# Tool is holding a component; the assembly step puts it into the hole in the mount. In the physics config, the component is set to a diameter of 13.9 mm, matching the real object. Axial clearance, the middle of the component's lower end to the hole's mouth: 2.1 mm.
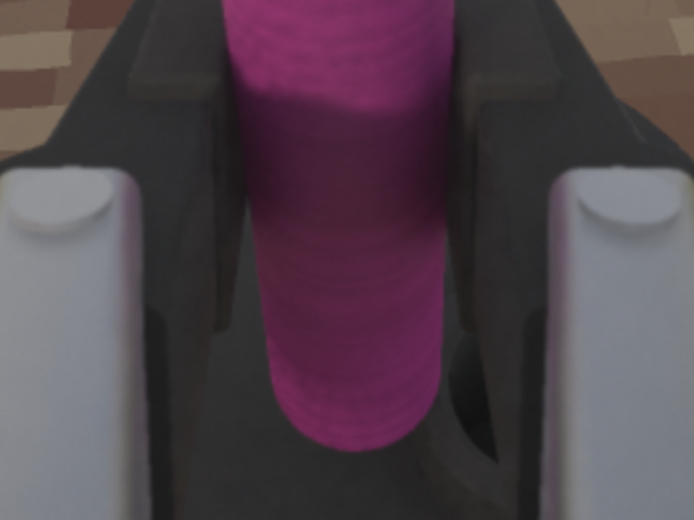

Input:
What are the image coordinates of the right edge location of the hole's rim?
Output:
(621,393)

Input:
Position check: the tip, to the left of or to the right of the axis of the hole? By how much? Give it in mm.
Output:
Left, 14.7 mm

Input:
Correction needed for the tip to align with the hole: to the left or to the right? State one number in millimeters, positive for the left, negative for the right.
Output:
-14.7

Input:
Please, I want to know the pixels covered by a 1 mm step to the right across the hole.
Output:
12.3

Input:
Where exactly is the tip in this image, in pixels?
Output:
(355,367)

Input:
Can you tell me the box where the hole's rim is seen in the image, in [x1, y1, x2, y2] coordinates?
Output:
[449, 301, 620, 470]

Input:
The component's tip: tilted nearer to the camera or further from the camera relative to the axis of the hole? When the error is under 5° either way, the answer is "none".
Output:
none

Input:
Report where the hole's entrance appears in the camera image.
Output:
(534,381)

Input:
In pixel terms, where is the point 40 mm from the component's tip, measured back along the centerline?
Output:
(341,47)

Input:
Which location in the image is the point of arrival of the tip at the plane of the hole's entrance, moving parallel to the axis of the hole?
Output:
(355,380)

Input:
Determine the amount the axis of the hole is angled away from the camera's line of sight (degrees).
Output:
28.1°
